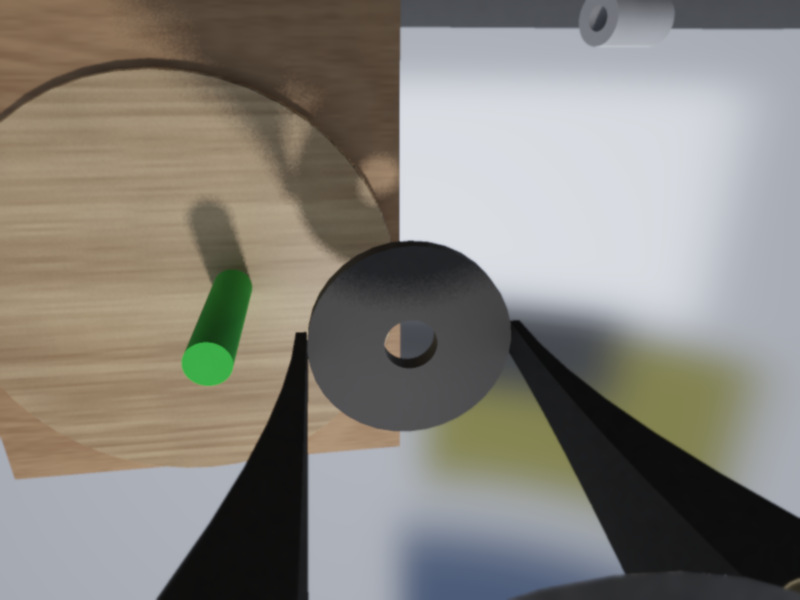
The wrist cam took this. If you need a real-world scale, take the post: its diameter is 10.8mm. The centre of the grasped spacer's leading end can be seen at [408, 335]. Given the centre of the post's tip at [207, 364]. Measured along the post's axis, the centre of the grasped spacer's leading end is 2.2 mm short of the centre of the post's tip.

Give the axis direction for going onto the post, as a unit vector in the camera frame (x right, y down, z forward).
[-0.14, -0.40, 0.91]
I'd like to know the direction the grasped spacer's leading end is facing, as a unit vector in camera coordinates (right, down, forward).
[-0.12, -0.37, 0.92]
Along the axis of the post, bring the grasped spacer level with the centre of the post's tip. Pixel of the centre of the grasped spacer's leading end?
[406, 330]
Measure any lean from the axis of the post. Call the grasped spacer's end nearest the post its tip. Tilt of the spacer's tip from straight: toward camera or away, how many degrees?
Away, 2°
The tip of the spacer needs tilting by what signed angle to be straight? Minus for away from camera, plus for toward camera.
+2°
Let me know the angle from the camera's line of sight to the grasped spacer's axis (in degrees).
26
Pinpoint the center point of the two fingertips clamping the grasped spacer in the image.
[409, 337]
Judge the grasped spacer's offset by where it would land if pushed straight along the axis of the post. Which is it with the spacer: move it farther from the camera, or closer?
Move it farther from the camera, 9 mm.
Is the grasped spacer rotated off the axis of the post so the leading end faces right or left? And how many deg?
1° right
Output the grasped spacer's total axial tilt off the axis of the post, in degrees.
2
